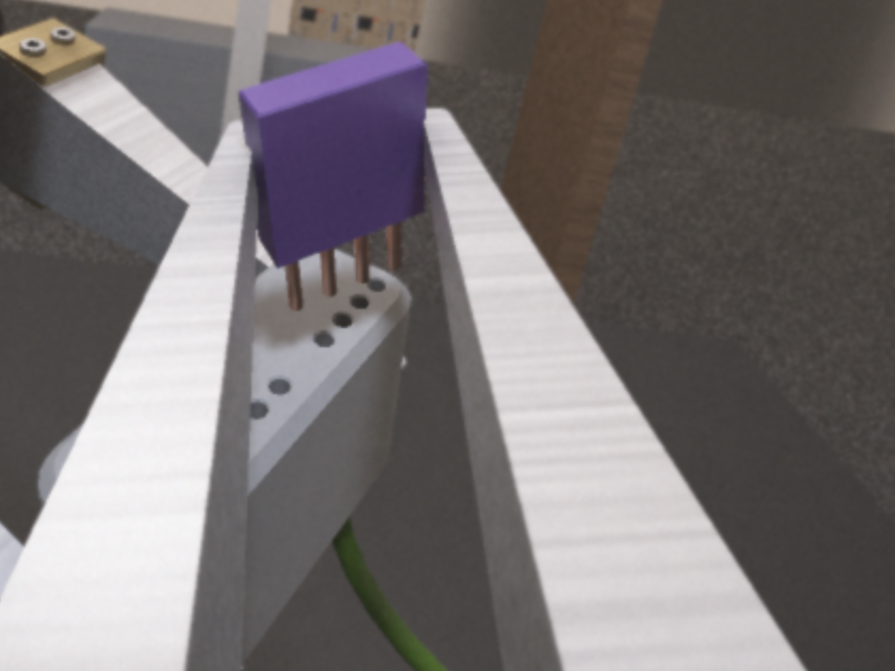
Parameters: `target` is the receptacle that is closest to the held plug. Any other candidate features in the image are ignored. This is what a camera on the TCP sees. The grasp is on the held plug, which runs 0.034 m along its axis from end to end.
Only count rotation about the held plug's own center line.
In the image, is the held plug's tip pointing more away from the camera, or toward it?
Away

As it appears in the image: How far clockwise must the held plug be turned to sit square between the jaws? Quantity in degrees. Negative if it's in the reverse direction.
25
